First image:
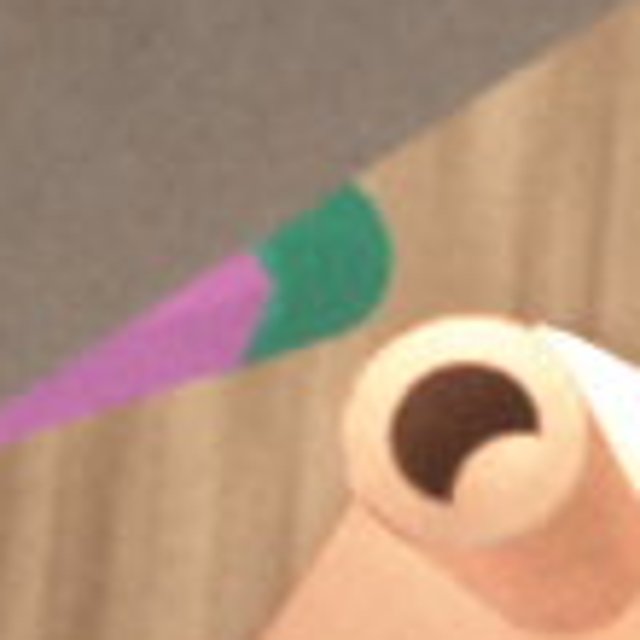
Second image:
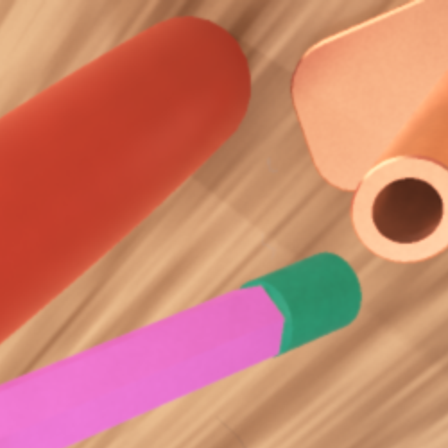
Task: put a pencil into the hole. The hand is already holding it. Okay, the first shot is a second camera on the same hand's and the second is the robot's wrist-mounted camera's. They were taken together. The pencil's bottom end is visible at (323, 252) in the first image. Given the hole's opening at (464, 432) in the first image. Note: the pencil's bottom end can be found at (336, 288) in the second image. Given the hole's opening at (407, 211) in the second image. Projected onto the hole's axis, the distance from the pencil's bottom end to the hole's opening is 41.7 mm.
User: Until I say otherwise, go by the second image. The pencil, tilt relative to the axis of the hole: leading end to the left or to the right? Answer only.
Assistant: right

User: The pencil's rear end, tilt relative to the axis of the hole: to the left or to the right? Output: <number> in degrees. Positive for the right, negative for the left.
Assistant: -28

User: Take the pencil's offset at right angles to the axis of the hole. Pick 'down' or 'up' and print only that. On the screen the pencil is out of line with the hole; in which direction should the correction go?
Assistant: down

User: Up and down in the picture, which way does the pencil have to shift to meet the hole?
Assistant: Down

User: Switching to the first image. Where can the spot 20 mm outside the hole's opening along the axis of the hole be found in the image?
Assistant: (426, 387)

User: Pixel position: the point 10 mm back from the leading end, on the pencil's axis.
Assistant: (220, 281)

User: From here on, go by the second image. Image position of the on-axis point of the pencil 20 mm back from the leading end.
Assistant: (206, 342)

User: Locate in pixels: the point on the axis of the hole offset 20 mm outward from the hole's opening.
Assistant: (374, 261)

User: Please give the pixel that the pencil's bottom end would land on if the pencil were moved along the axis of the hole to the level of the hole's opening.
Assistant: (412, 176)

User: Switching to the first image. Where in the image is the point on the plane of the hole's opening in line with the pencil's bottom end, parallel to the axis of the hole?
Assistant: (420, 371)

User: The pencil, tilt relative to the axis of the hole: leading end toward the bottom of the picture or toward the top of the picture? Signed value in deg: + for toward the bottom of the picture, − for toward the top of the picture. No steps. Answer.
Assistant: -17

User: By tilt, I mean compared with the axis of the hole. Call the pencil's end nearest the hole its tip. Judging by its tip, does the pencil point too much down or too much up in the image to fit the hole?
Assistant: up
